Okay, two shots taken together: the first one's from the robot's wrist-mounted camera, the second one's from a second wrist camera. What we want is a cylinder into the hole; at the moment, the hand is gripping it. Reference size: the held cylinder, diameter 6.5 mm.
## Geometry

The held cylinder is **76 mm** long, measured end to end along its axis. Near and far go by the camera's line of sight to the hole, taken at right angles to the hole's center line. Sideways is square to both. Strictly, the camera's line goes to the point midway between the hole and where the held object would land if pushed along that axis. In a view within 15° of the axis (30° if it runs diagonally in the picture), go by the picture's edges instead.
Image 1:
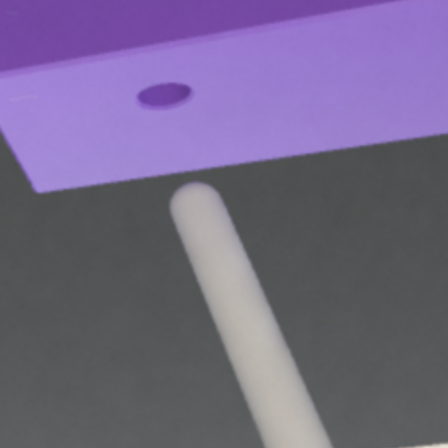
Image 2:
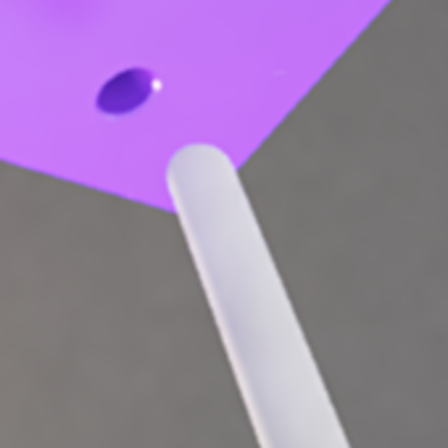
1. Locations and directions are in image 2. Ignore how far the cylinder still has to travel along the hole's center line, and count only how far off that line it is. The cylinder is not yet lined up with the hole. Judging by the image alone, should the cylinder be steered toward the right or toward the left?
Toward the left
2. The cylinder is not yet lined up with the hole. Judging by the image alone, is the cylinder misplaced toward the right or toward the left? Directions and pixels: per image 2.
Toward the right
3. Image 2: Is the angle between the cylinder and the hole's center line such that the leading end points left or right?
Right
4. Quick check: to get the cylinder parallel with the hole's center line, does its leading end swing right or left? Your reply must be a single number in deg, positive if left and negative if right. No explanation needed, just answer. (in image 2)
12
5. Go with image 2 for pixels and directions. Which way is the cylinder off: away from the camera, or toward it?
toward
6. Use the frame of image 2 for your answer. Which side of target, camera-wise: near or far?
Near.
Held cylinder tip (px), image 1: (188, 187)
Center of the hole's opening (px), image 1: (164, 96)
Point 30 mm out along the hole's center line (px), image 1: (204, 322)
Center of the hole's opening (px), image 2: (127, 94)
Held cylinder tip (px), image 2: (191, 153)
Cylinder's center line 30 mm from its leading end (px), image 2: (291, 413)
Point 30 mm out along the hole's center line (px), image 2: (281, 308)
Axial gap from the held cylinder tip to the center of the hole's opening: 12.0 mm
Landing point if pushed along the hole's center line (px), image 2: (135, 76)
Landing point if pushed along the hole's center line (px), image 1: (172, 103)
